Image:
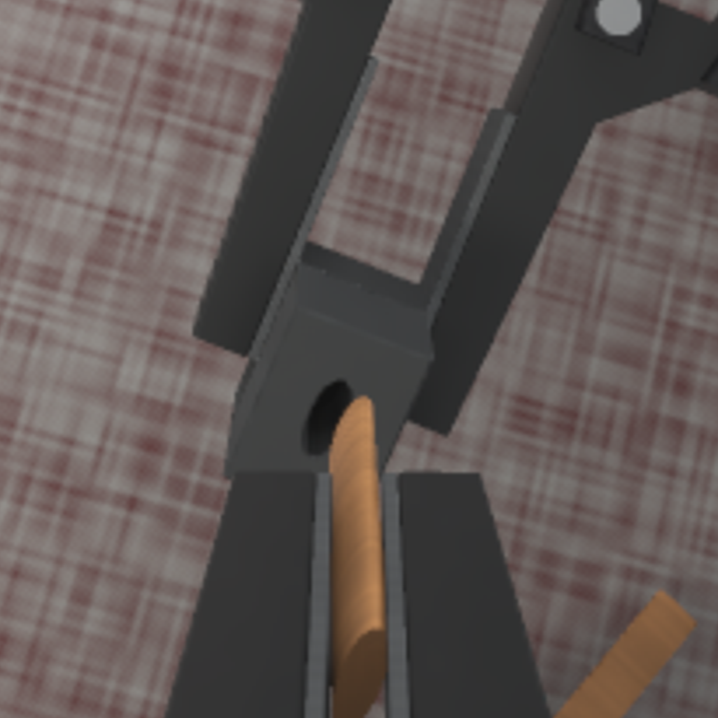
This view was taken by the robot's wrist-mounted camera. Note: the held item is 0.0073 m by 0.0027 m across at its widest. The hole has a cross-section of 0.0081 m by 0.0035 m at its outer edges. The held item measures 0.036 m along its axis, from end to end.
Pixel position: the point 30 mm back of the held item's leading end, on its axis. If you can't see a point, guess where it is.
[358, 631]

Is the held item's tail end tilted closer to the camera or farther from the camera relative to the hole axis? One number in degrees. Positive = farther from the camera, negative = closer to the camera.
+2

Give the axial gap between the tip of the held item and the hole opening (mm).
27.3 mm

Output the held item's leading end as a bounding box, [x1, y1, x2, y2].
[329, 397, 373, 478]

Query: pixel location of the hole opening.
[327, 419]

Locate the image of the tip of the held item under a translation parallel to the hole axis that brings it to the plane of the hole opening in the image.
[349, 328]

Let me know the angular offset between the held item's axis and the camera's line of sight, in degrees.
24 degrees

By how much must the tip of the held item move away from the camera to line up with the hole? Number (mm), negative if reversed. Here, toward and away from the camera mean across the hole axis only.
+9.0

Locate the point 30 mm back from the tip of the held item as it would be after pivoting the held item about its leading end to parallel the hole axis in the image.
[354, 615]

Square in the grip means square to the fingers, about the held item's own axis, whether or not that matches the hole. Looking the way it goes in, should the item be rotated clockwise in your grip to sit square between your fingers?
No

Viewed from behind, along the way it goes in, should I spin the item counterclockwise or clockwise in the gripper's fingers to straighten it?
counterclockwise

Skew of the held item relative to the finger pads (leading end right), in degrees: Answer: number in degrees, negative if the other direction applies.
-1

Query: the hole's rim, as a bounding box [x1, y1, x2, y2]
[303, 381, 351, 457]

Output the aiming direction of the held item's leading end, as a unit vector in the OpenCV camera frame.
[0.00, -0.22, 0.97]
